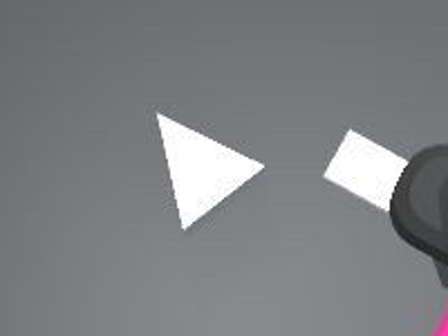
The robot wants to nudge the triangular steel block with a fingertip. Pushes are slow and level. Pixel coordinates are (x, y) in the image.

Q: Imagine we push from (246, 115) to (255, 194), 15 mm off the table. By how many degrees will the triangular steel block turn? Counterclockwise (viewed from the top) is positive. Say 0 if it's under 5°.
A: -40
